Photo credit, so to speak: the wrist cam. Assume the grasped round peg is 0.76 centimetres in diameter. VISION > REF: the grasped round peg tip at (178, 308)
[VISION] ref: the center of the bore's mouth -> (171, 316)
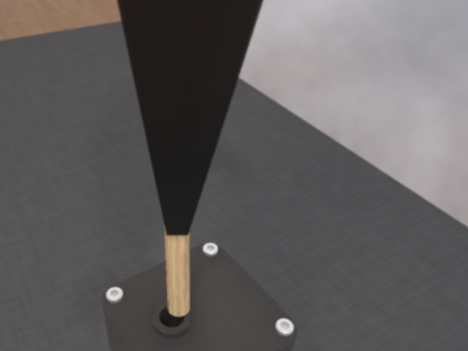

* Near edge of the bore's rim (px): (171, 327)
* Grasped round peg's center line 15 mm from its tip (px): (178, 275)
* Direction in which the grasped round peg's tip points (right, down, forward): [0.01, 0.84, 0.54]
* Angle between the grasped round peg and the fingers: 14.1 degrees
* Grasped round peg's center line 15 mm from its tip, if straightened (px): (179, 280)
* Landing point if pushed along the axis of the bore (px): (178, 309)

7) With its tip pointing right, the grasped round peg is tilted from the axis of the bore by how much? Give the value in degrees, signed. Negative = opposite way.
+1.5

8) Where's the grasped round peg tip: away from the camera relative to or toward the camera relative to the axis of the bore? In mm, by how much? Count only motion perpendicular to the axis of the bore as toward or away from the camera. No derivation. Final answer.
3.0 mm away

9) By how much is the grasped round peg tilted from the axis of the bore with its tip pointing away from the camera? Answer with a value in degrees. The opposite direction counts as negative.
-7.7
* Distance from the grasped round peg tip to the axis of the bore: 3.8 mm
